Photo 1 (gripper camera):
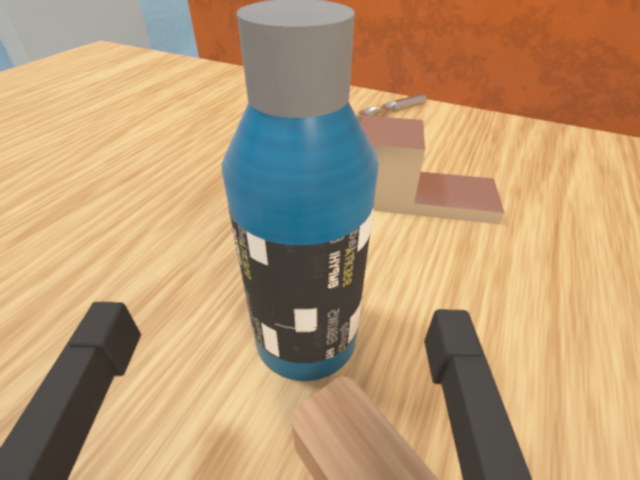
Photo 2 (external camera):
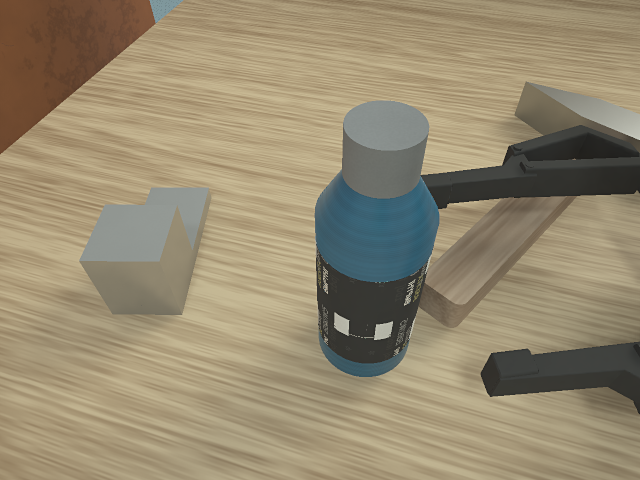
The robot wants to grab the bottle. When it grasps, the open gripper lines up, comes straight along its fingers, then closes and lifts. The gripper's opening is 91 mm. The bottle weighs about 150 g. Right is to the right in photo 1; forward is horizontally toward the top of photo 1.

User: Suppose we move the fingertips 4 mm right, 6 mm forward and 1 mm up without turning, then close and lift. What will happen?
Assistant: The fingers miss it, and close on air.
